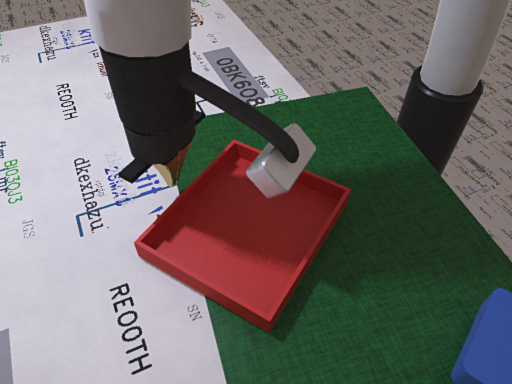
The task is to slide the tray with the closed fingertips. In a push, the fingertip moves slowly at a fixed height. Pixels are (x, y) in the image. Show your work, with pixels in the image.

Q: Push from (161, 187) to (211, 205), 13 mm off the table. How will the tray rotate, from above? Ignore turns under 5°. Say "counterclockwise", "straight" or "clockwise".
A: Center of mass: (248, 224)
The line of the push goes through the center of mass.
That leaves almost no lever to turn it.
Answer: straight
